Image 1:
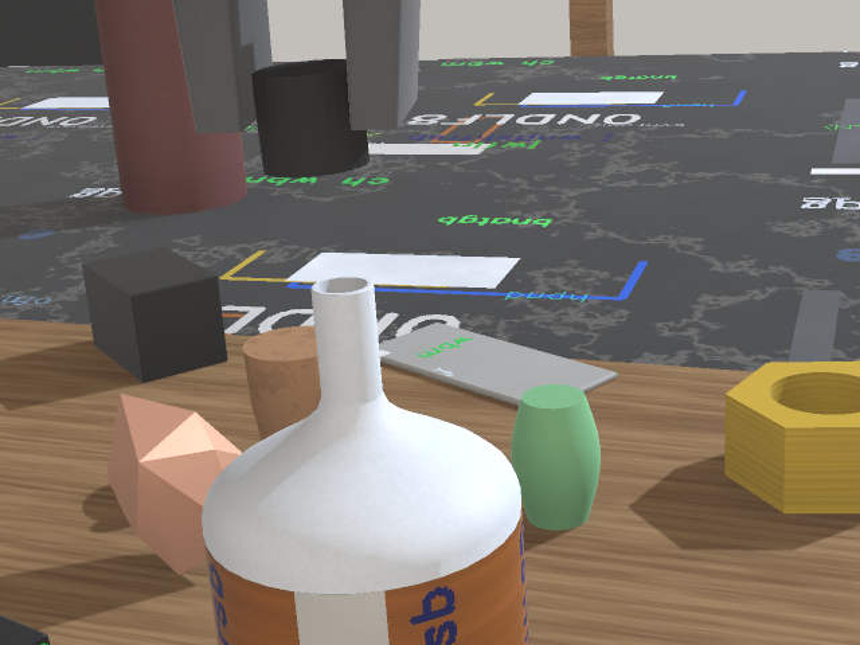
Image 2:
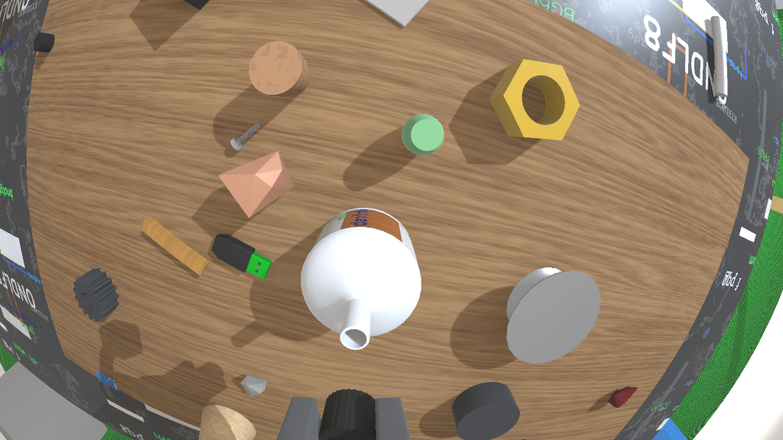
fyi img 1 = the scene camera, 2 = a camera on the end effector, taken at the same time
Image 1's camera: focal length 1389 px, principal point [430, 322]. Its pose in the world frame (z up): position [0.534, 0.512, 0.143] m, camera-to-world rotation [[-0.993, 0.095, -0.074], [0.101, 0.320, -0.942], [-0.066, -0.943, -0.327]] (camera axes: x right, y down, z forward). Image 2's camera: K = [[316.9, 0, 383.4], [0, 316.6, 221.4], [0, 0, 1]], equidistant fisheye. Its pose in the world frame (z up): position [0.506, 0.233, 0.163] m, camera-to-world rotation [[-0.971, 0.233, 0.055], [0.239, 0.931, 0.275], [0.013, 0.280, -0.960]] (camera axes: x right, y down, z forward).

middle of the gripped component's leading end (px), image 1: [316, 165]
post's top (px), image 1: [342, 285]
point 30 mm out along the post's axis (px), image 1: [325, 101]
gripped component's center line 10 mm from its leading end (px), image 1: [308, 99]
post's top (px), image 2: [354, 338]
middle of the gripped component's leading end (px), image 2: [351, 406]
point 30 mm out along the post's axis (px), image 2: [347, 404]
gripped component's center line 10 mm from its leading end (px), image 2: [348, 431]
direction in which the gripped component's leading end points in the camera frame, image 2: [0.01, -0.27, 0.96]
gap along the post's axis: 22 mm
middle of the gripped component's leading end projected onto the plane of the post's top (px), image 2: [356, 360]
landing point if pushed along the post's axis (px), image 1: [329, 304]

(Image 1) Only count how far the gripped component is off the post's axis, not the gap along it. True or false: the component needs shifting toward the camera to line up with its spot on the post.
False

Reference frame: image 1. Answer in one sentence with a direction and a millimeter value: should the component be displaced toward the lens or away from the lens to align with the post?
It should be displaced 10 mm away from the lens.

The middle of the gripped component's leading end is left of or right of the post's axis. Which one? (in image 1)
left

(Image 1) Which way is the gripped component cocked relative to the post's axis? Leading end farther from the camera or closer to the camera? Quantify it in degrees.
closer, 1°

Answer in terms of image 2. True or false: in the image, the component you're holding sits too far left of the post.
False

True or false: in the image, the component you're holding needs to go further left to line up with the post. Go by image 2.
True
